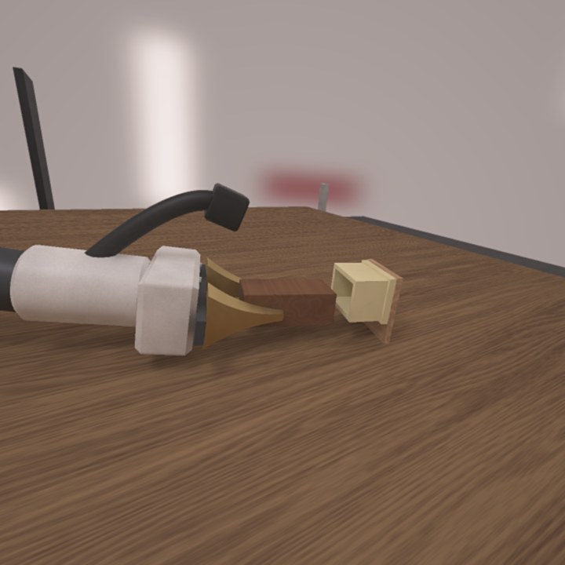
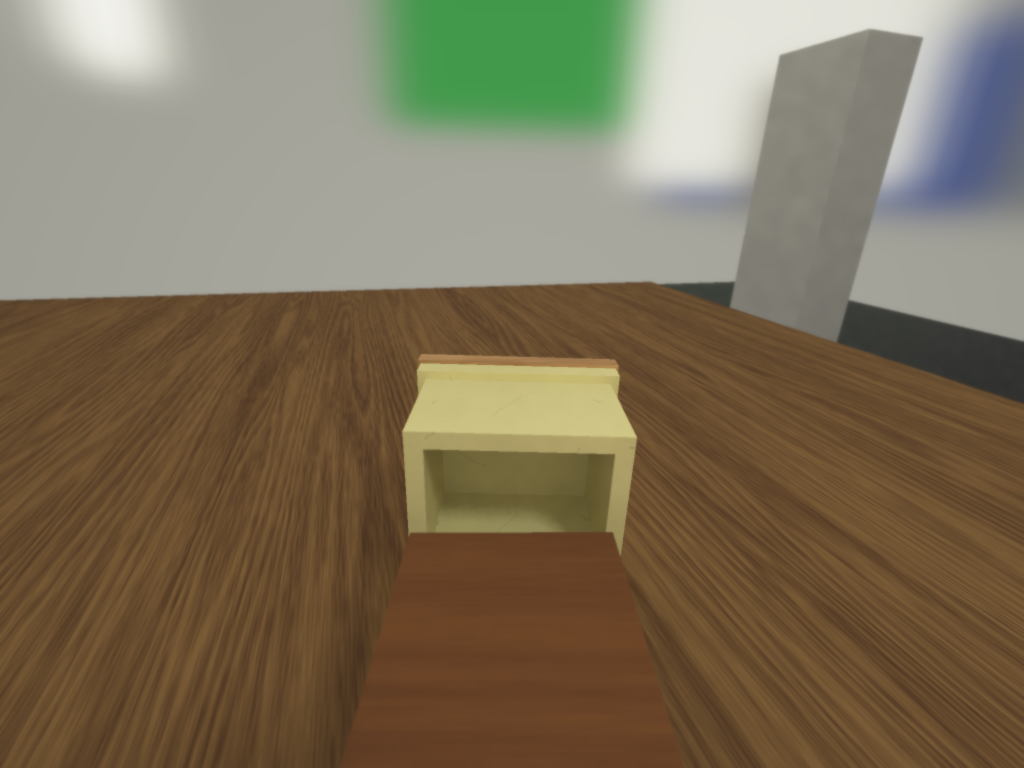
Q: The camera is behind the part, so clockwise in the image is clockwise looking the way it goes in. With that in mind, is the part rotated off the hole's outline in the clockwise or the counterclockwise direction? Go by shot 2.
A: It's rotated off in the counterclockwise direction.
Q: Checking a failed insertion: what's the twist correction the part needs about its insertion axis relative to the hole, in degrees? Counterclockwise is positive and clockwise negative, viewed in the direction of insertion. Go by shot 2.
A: -2°
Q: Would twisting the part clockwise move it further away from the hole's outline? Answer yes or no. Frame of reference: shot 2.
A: No
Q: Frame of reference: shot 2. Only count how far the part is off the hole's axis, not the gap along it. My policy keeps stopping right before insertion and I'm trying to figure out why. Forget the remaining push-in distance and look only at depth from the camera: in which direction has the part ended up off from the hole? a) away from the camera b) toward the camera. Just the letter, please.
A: a
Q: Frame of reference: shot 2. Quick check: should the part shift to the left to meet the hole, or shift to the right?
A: It should shift to the right.
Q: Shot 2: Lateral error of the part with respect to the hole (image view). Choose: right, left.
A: Left
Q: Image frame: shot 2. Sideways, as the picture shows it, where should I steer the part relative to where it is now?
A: Further right
